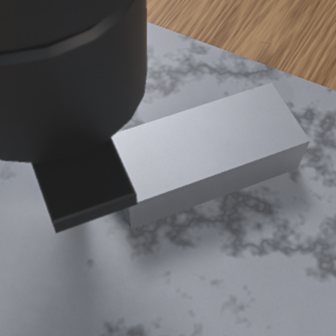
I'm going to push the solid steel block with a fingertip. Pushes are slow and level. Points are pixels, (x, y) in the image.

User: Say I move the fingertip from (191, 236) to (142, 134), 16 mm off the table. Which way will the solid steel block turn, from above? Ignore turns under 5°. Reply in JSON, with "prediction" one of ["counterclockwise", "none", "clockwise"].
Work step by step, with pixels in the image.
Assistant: In the image, it goes mostly up.
The center of mass is at (203, 154). Projected to the push's height, it's at (204, 146).
The push's line passes left of the center of mass.
Pushing up, left of the center of mass, turns it clockwise.
Answer: {"prediction": "clockwise"}
